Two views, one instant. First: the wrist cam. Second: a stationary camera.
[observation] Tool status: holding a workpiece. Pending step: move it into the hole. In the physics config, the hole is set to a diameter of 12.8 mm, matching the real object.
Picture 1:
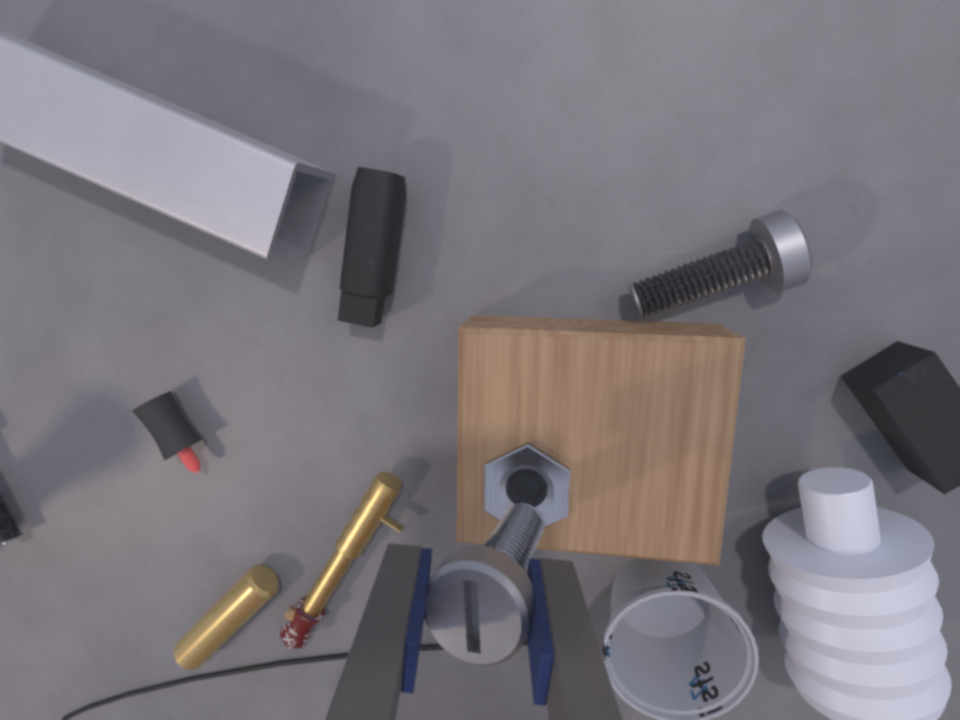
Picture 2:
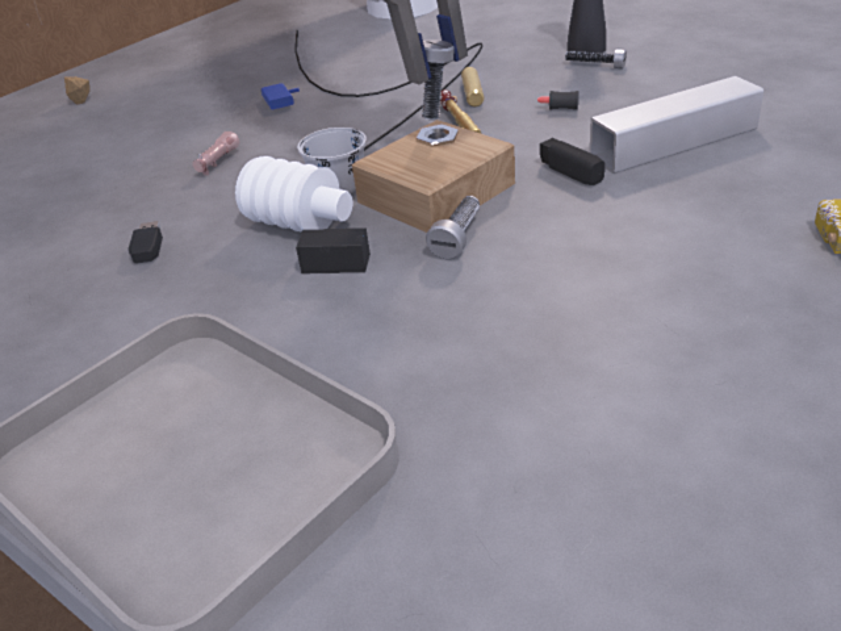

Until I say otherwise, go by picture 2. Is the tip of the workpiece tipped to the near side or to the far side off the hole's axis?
near side

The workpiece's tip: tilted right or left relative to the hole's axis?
left

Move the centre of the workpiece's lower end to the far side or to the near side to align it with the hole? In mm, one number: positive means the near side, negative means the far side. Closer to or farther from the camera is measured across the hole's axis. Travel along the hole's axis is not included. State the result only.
+3

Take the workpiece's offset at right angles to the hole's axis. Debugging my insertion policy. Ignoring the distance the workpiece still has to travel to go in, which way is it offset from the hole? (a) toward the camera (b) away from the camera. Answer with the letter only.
b

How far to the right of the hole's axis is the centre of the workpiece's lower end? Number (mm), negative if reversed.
-3

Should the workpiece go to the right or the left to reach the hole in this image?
The right
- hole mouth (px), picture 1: (526, 491)
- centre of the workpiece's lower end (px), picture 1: (524, 522)
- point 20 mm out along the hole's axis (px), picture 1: (521, 524)
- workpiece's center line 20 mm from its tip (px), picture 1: (506, 555)
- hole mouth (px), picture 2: (437, 133)
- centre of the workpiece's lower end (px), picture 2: (430, 117)
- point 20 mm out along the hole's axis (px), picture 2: (434, 104)
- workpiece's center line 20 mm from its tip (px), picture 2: (432, 87)
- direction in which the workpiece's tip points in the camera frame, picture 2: [-0.07, 0.84, 0.55]
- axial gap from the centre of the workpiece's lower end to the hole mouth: 11 mm
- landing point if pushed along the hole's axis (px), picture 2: (431, 132)
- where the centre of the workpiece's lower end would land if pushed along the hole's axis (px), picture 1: (526, 505)

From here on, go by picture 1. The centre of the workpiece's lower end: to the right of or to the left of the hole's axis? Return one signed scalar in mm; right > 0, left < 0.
+1
